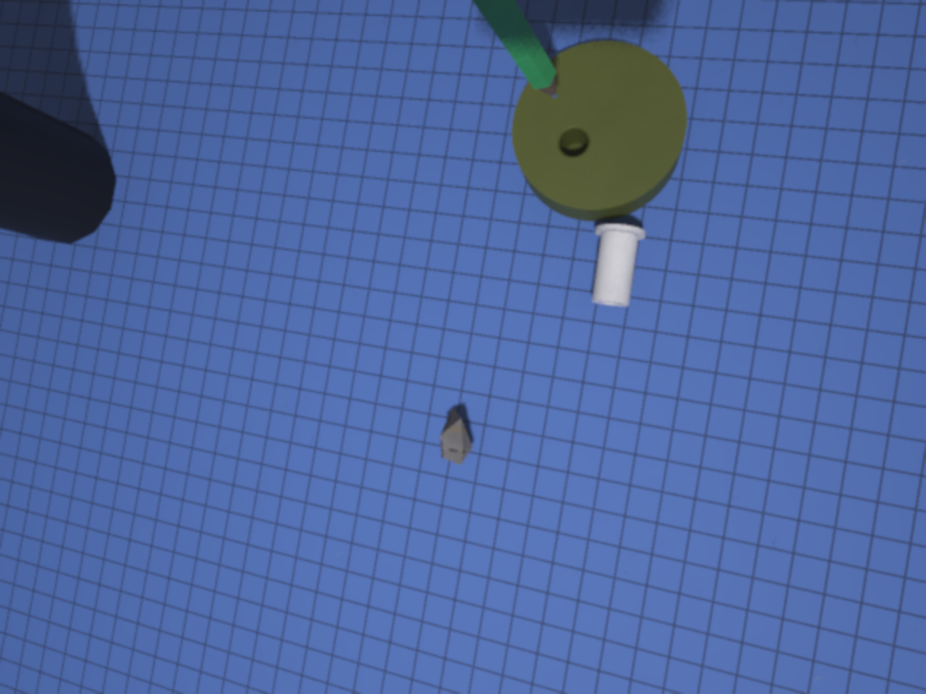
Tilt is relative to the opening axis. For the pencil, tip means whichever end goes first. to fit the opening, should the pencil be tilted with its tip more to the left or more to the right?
left

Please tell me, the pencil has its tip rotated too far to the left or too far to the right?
Too far to the right.

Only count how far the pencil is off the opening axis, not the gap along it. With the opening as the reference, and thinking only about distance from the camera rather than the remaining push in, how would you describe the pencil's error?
Further from the camera than the target

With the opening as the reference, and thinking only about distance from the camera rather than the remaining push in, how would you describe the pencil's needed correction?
Closer to the camera

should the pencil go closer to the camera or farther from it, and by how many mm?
closer to the camera, 1.5 mm

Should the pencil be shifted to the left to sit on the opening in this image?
No

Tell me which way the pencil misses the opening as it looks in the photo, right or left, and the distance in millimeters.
Left, 3.6 millimeters
